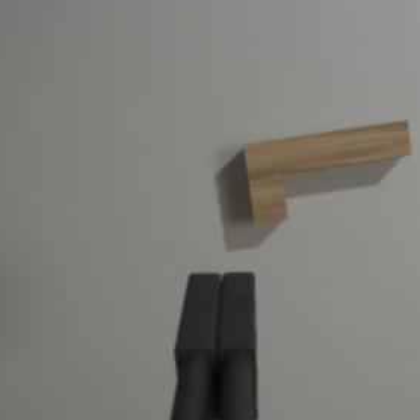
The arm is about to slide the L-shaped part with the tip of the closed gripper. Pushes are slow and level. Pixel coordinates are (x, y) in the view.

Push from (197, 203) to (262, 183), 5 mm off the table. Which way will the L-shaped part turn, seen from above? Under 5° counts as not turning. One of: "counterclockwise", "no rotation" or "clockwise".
no rotation
